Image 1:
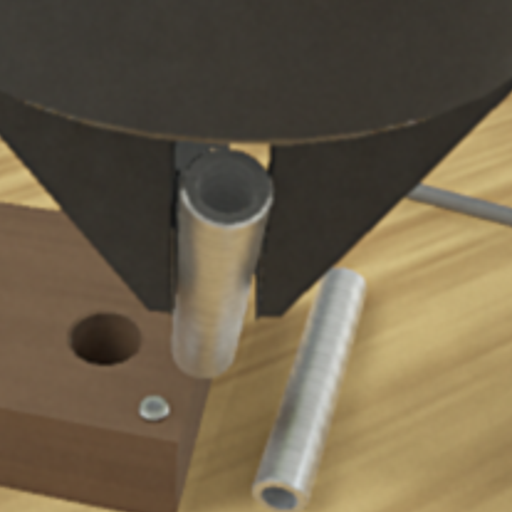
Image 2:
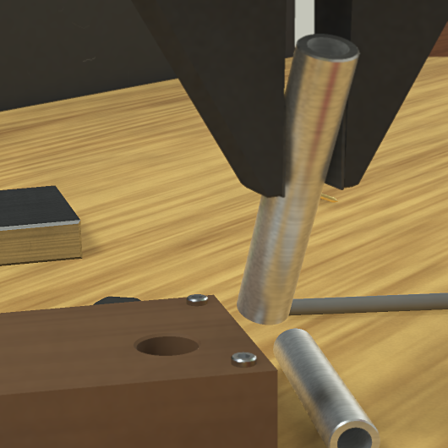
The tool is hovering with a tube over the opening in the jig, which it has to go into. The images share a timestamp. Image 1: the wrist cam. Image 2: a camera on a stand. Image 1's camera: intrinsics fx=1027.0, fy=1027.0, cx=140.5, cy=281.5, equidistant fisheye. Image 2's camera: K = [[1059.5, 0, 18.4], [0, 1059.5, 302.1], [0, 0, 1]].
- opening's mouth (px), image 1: (105,336)
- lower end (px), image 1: (203,348)
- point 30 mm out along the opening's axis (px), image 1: (100,215)
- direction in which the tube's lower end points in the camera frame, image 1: [0.01, 0.39, 0.92]
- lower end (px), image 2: (262,308)
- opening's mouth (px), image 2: (167,344)
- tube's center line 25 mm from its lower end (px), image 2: (287,210)
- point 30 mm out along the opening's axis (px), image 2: (163,210)
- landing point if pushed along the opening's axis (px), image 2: (262,345)
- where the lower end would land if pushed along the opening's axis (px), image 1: (201,379)
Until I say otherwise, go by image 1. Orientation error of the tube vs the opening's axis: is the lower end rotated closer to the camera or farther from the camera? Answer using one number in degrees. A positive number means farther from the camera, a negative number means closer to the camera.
23
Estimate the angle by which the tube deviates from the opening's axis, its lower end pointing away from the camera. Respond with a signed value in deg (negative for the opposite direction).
23
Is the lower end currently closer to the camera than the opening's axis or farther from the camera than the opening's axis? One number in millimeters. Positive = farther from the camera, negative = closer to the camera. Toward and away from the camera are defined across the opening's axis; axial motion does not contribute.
-10.3
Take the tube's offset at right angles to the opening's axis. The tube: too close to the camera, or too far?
Too close
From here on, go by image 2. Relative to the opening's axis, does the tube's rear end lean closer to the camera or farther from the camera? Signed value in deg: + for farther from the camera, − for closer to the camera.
-20
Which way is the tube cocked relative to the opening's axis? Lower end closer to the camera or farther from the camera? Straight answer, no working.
farther
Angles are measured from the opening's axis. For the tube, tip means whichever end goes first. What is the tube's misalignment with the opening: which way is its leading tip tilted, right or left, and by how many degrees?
Left, 10 degrees
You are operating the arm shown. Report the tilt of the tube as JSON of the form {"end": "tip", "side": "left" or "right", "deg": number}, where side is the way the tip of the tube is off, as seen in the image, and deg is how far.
{"end": "tip", "side": "left", "deg": 10}
